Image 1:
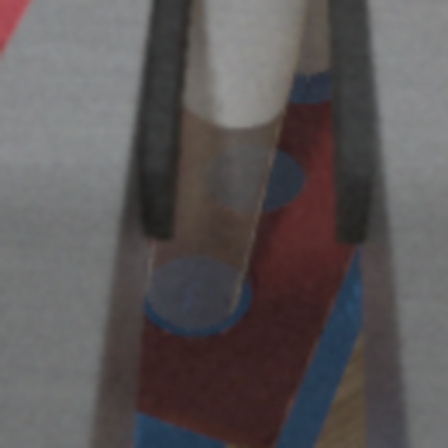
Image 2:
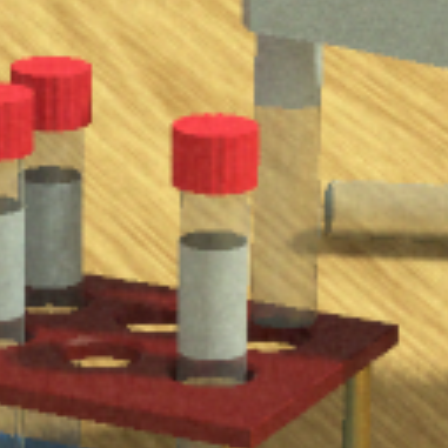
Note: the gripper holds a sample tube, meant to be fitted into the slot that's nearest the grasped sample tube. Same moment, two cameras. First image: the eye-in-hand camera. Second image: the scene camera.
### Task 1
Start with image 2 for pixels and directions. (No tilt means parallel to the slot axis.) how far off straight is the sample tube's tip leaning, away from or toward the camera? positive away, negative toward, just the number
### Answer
-7.5°

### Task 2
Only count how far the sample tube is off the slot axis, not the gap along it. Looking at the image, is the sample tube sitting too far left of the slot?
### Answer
No

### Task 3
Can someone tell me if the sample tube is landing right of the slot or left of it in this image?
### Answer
It's landing right of it.

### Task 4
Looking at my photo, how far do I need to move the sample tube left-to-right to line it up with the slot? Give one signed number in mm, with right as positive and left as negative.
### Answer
-3 mm
